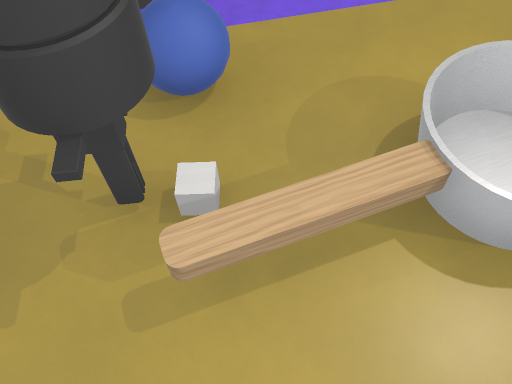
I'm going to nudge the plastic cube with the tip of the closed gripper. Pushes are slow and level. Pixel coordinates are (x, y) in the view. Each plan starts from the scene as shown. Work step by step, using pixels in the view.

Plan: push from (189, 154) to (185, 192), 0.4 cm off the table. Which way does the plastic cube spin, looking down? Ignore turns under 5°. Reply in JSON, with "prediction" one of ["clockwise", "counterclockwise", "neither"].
Center of mass: (198, 188)
Looking along the push, its line passes 0.8 cm right of the center of mass.
Pushing on the right turns it counterclockwise.
Answer: {"prediction": "counterclockwise"}

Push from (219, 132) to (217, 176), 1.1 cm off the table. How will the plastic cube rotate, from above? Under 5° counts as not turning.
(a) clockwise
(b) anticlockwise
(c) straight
Center of mass: (198, 188)
Looking along the push, its line passes 1.0 cm left of the center of mass.
Pushing on the left turns it clockwise.
Answer: a
